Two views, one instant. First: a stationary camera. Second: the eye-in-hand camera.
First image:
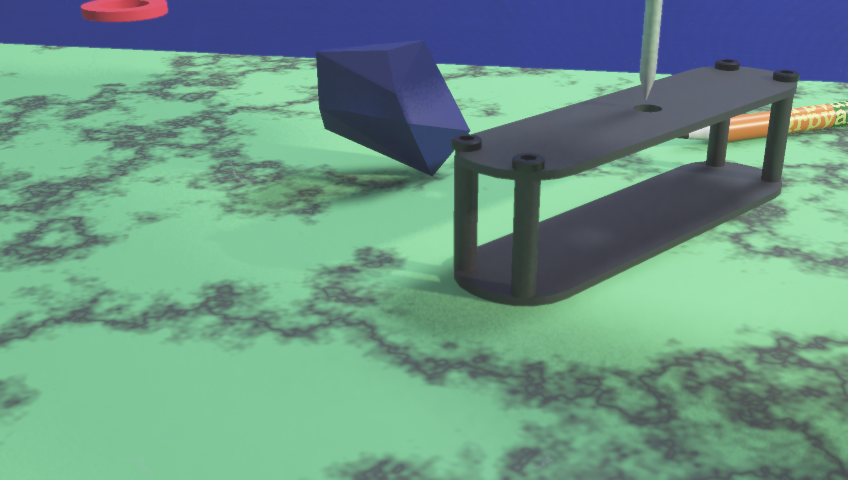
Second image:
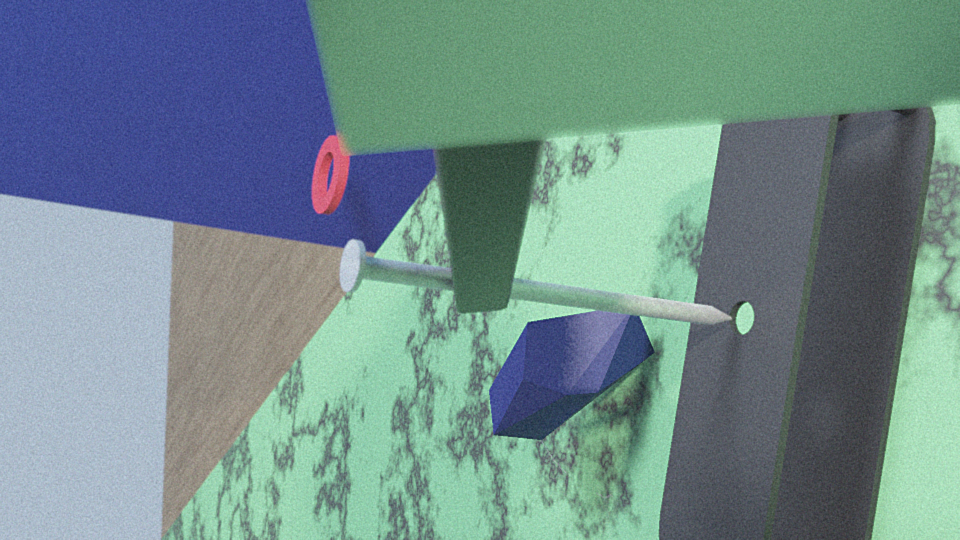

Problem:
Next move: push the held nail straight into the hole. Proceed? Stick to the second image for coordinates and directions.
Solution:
Yes. It's lined up and straight, so push it straight in.

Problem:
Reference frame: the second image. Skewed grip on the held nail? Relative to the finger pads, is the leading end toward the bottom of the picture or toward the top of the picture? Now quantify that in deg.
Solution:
Up, 0.9°
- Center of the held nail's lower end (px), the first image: (645, 99)
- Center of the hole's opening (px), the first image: (647, 108)
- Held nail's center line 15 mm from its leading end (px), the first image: (651, 33)
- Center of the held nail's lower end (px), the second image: (730, 318)
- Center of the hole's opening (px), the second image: (741, 317)
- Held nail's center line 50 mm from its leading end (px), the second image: (502, 286)
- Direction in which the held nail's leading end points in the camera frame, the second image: [0.87, 0.13, 0.48]
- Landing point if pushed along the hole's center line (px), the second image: (738, 319)
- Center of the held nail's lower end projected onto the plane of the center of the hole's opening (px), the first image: (644, 108)
